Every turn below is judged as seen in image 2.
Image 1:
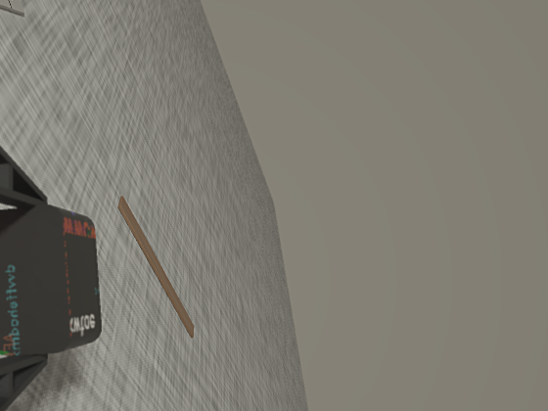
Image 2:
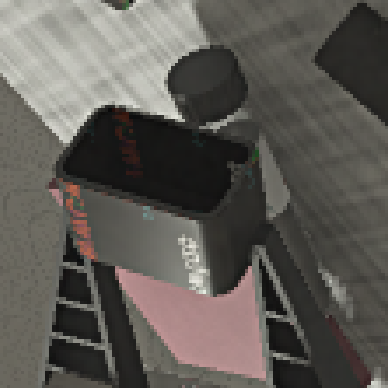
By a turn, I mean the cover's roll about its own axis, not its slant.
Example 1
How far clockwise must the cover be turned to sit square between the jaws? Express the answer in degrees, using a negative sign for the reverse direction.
-4
